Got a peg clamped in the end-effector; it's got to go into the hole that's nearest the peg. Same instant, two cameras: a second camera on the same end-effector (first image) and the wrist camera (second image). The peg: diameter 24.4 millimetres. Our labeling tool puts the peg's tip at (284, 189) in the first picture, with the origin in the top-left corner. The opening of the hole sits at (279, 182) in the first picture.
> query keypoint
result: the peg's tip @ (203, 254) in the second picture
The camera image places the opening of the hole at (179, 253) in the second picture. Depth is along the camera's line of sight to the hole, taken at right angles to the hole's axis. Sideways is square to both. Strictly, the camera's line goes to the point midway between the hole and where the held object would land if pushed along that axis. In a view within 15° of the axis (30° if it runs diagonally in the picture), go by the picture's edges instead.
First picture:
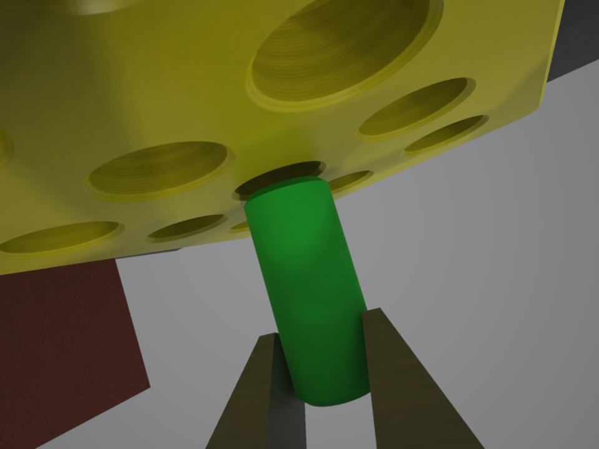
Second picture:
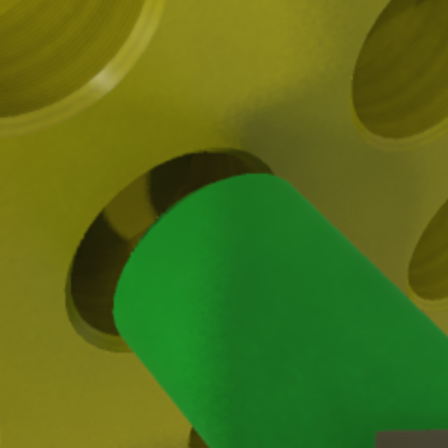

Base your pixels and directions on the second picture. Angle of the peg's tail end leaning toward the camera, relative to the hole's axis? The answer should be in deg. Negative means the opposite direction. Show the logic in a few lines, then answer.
If it were straight, the peg would be seen about 52° from end-on
It's seen about 54° from end-on
Its tail end leans 54 - 52 = 2° away from the camera, so its leading end points toward the camera
Answer: -2
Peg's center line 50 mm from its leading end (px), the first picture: (336, 368)
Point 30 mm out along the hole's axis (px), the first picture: (315, 287)
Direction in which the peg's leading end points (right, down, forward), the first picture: [-0.28, -0.95, 0.11]
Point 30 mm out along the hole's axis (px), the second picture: (348, 435)
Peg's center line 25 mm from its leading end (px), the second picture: (344, 409)
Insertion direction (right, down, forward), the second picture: [-0.63, -0.54, 0.56]
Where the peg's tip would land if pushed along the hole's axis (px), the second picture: (194, 245)
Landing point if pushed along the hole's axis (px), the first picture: (282, 183)
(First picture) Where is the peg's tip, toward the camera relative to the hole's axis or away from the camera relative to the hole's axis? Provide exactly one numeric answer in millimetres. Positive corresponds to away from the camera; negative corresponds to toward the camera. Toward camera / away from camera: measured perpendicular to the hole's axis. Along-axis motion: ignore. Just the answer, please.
1.8
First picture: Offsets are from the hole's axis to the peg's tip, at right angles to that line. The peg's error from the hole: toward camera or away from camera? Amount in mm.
Away from camera, 1.8 mm.
